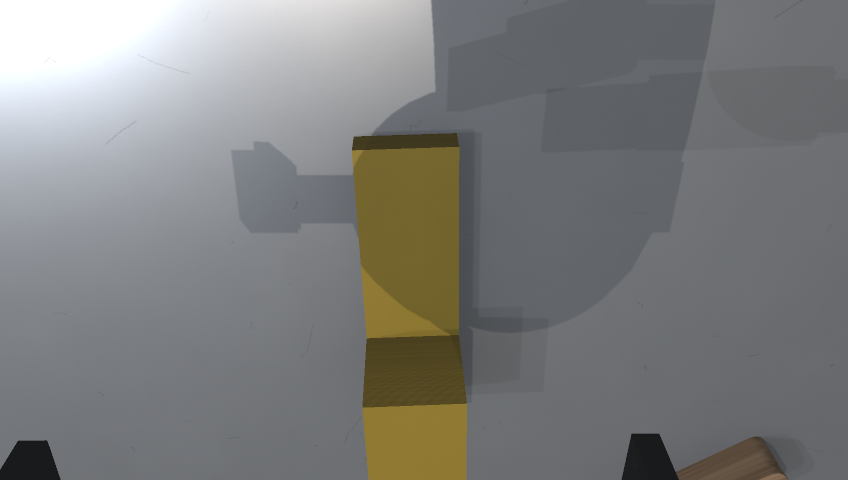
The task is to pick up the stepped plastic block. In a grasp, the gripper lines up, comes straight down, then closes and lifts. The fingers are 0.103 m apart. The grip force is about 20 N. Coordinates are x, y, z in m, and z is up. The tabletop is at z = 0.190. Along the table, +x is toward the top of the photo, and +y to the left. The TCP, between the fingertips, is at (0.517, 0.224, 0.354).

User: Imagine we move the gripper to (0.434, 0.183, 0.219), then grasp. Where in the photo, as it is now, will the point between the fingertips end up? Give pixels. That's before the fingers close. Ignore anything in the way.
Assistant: (479, 357)

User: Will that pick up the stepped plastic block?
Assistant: Yes

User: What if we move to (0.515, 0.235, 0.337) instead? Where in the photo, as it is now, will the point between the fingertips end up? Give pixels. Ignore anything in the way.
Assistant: (298, 420)

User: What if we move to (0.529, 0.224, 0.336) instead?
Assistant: (348, 361)
